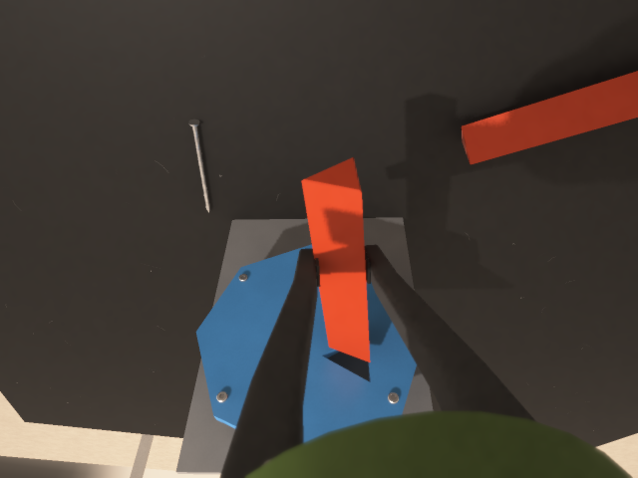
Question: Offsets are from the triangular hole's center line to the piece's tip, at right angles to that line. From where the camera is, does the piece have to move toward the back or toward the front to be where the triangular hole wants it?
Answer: front
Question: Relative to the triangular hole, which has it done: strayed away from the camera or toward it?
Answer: away
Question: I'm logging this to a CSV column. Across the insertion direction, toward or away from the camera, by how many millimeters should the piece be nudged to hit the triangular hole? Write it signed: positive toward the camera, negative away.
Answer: 4
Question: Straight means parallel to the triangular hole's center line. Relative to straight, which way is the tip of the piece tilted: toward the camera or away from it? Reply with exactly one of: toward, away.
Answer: toward
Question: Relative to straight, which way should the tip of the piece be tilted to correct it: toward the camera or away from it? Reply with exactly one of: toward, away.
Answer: away
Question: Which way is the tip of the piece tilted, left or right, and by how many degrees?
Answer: Right, 5 degrees
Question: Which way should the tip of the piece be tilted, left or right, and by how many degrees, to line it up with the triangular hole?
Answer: Left, 5 degrees
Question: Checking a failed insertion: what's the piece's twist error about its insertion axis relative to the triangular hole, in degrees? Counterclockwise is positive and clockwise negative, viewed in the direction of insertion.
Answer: 5°
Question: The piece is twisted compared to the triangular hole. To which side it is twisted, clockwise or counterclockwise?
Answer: Counterclockwise
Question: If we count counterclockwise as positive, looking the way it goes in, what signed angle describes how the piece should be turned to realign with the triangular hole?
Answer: -5°
